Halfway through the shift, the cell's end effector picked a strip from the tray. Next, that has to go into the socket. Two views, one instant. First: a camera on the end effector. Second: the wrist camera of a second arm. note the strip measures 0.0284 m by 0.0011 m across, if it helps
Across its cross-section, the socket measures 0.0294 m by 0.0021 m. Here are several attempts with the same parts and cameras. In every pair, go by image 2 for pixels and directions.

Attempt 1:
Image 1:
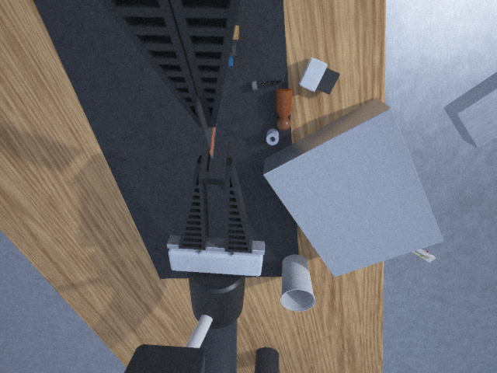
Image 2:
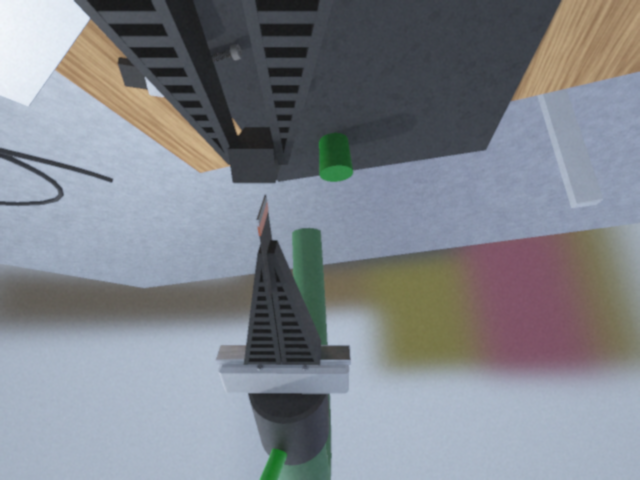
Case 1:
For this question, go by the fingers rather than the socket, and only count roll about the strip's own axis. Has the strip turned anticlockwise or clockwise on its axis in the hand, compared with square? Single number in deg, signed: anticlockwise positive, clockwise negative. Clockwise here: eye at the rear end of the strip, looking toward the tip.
-0.5
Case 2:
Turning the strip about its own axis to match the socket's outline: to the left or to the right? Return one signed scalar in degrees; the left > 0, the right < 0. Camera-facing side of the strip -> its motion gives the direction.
-1.2
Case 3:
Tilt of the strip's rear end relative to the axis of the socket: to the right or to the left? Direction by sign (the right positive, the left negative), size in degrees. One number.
2.4
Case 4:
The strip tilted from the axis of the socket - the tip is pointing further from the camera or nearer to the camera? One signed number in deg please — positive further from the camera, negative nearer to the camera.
-2.8
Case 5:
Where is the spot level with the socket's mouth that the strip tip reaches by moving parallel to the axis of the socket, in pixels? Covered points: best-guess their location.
(257, 167)
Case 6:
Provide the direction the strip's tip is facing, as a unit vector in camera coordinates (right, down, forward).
[-0.03, -0.82, -0.57]

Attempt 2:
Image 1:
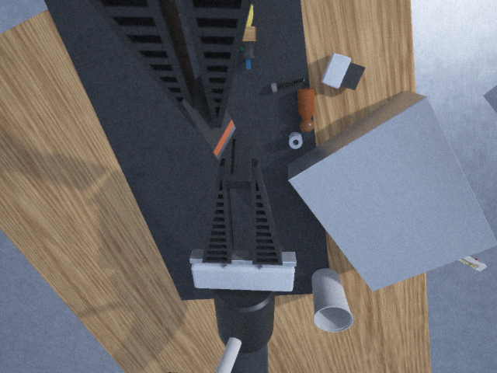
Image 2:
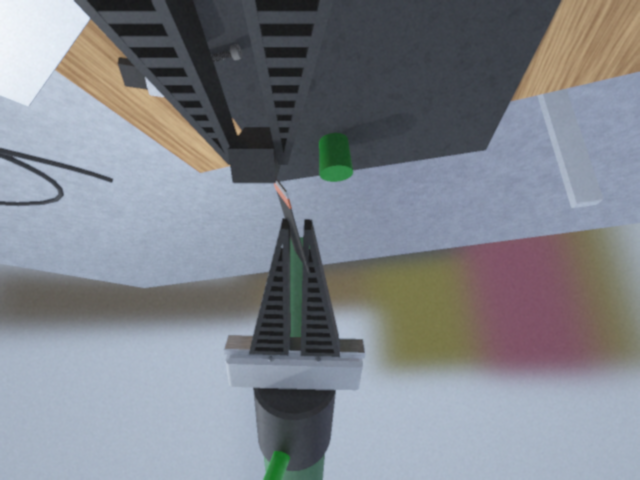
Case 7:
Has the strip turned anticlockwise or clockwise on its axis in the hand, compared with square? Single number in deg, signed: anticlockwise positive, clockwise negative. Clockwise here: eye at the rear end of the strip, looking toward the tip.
-22.7
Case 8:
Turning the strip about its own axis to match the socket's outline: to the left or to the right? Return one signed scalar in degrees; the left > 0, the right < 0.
22.1
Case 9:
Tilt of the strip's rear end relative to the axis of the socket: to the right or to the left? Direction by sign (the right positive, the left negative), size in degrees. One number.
11.5
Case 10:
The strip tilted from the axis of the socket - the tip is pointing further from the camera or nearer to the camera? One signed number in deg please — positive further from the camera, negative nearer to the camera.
-2.7
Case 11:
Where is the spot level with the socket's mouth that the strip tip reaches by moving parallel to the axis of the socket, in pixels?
(277, 164)
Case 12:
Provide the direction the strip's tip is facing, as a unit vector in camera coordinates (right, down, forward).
[-0.19, -0.79, -0.58]

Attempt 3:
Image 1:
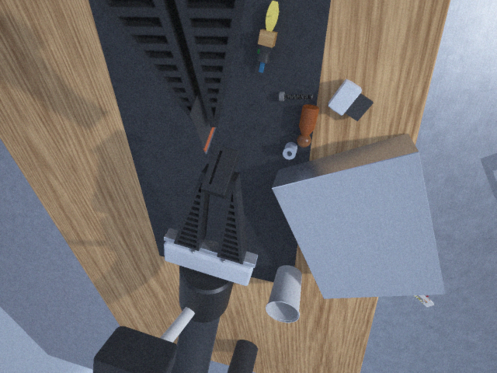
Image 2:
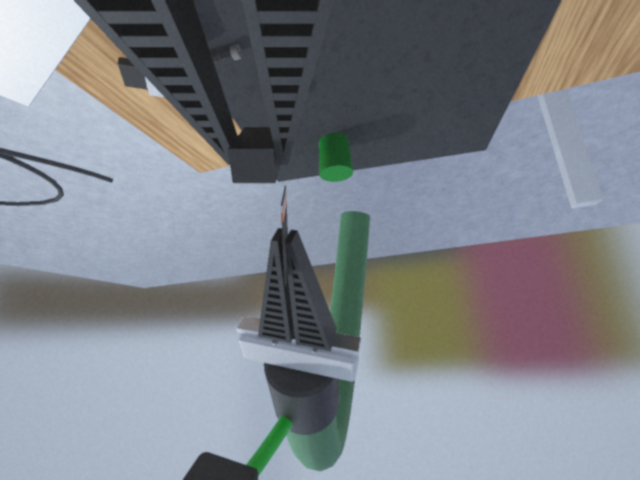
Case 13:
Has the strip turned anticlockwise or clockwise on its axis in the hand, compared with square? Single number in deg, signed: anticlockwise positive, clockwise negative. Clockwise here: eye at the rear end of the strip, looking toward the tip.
-14.9
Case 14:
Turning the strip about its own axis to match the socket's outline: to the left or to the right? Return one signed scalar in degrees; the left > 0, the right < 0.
0.4
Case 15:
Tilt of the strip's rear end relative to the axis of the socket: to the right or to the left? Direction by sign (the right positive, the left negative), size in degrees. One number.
-0.9
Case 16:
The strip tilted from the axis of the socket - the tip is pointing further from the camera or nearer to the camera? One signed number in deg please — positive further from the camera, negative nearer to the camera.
-0.2
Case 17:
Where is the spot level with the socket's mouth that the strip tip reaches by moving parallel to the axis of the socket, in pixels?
(281, 158)
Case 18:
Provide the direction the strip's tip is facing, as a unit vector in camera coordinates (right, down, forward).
[0.02, -0.85, -0.53]

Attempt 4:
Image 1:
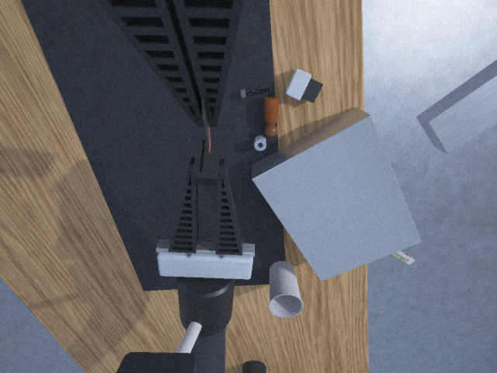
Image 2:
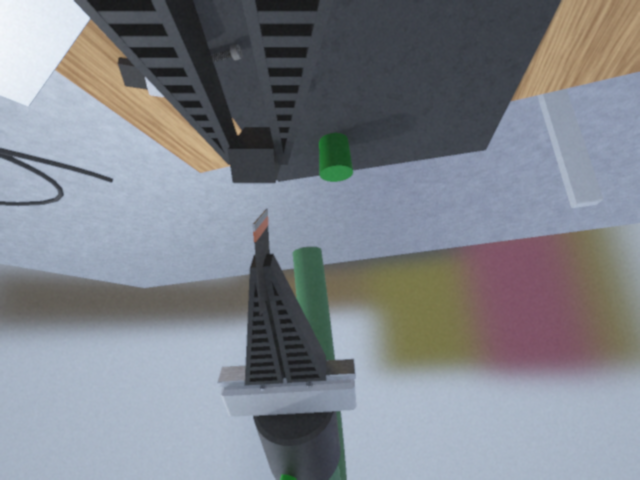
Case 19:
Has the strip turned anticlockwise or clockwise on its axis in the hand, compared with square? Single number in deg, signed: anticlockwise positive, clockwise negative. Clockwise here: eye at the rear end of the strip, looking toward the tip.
4.9
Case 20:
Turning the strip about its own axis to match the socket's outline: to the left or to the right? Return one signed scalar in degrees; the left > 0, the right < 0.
-5.8
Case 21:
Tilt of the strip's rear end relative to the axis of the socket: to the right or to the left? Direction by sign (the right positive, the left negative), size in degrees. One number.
-1.9
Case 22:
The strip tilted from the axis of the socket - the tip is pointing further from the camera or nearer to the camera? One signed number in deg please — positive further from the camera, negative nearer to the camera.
9.9
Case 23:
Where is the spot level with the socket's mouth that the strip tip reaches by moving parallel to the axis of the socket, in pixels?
(255, 166)
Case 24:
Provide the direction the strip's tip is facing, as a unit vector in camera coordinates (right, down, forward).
[0.00, -0.93, -0.37]

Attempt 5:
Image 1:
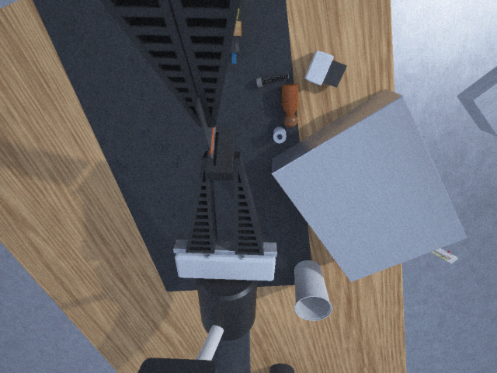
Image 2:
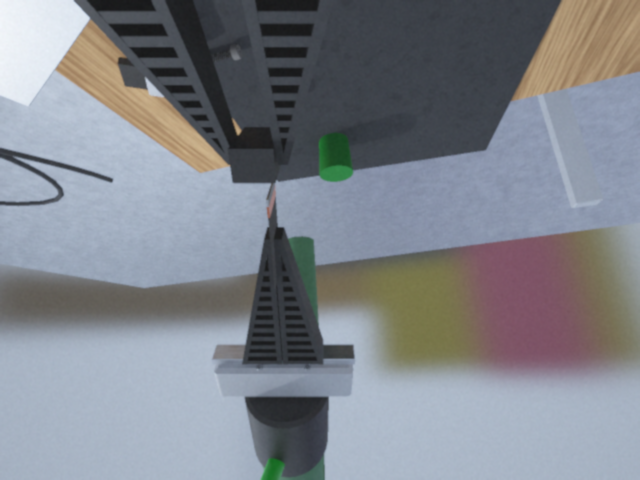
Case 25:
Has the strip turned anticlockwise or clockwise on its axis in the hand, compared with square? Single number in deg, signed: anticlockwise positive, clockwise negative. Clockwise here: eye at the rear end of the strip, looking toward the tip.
0.0
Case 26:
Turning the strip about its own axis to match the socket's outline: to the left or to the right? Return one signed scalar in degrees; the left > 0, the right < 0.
0.0
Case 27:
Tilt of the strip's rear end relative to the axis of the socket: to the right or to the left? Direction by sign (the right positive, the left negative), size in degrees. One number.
0.0
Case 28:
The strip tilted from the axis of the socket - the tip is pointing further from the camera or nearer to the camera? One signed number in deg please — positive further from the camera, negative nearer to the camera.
0.0
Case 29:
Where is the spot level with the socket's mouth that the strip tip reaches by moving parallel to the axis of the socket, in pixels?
(268, 168)
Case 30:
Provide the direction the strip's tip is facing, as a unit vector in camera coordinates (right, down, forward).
[0.00, -0.85, -0.53]

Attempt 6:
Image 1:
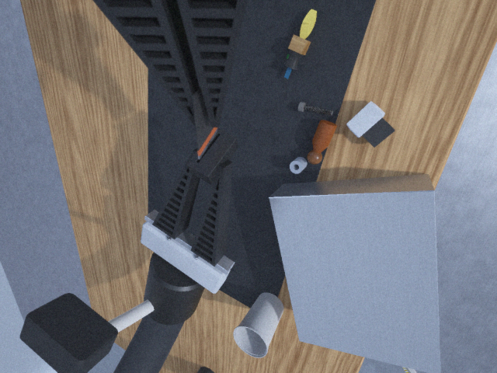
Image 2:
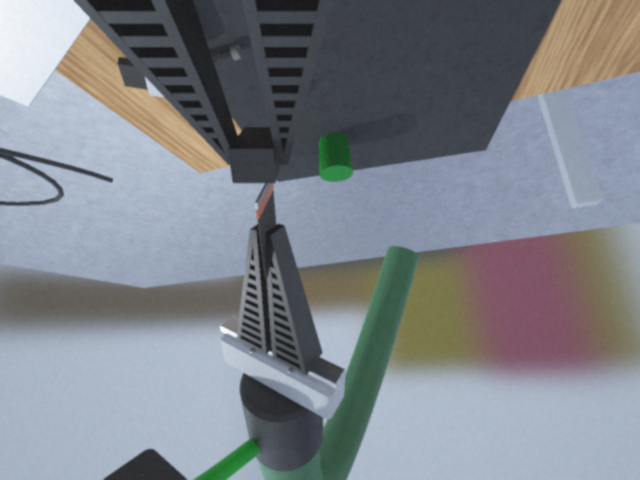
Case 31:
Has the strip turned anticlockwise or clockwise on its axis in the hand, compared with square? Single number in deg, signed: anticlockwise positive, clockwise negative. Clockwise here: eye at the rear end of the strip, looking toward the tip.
-20.2
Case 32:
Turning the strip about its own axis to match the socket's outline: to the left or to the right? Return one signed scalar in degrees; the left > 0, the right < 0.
-9.5
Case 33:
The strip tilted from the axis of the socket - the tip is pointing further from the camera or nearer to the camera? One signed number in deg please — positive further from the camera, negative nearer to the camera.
-10.5
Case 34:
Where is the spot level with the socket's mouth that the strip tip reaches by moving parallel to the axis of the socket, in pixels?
(262, 169)
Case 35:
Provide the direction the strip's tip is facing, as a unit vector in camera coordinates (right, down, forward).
[0.02, -0.74, -0.67]
